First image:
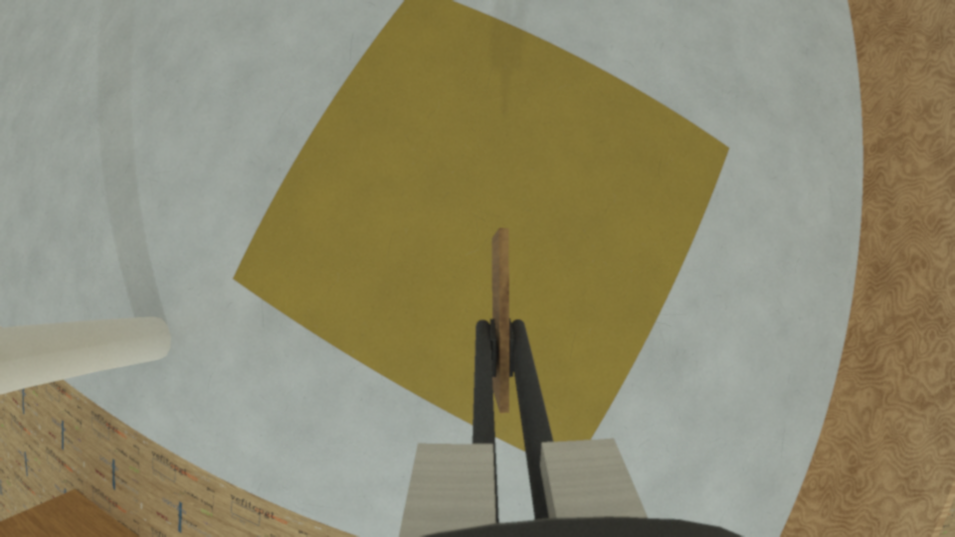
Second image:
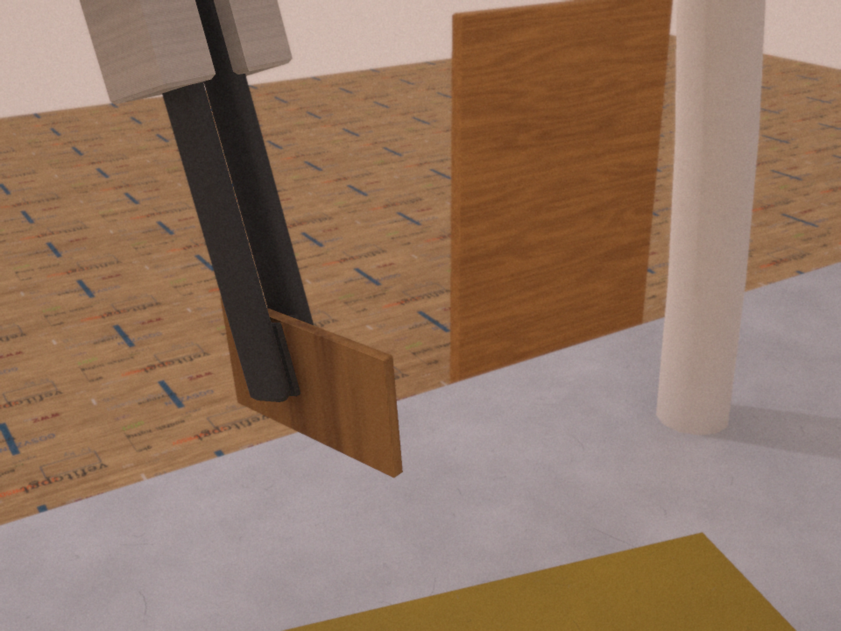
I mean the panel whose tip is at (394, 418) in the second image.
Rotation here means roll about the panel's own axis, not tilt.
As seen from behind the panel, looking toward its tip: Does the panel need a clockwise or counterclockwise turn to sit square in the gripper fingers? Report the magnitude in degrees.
3° counterclockwise
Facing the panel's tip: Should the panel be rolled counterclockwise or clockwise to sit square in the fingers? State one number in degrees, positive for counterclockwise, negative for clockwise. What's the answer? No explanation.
-3
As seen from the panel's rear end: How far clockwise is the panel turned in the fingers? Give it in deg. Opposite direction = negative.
3
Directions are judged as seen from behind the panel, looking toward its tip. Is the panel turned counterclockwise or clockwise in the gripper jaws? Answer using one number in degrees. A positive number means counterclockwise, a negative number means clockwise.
-3
